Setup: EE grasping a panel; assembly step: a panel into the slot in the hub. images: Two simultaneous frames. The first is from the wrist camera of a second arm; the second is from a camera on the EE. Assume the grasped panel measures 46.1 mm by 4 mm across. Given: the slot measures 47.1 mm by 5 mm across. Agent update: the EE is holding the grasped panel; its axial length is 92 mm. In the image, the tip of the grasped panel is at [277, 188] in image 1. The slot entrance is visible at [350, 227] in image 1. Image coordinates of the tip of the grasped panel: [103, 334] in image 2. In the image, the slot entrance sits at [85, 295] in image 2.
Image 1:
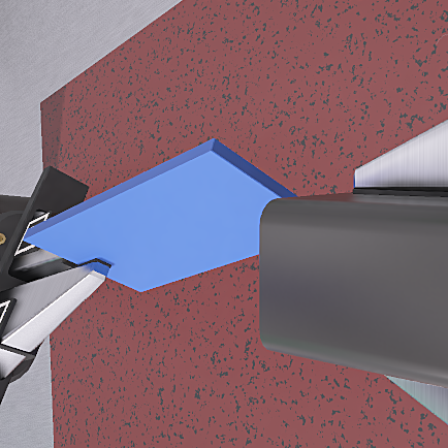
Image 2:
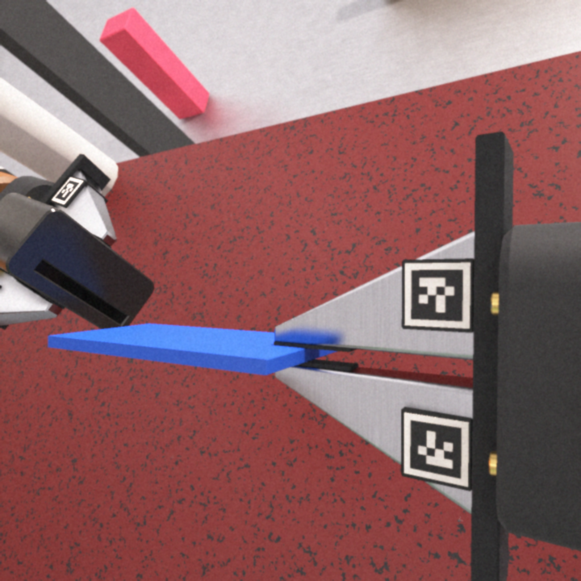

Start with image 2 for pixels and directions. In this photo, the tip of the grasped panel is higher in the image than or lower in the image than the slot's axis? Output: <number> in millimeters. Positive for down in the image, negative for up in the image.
+7.4
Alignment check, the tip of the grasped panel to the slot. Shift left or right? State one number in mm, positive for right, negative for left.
+5.4
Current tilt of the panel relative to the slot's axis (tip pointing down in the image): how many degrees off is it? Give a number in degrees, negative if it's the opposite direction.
+11
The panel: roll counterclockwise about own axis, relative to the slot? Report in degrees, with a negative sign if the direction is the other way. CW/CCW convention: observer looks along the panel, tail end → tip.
+32
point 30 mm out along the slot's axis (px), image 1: [258, 220]
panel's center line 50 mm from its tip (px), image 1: [162, 233]
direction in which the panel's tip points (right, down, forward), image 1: [0.80, -0.31, -0.51]
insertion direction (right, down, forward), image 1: [0.86, 0.00, -0.52]
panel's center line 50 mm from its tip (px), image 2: [200, 343]
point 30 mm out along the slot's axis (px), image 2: [120, 316]
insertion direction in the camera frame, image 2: [-0.72, -0.27, 0.64]
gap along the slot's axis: 25.0 mm
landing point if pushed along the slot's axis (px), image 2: [76, 315]
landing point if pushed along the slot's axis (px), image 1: [354, 190]
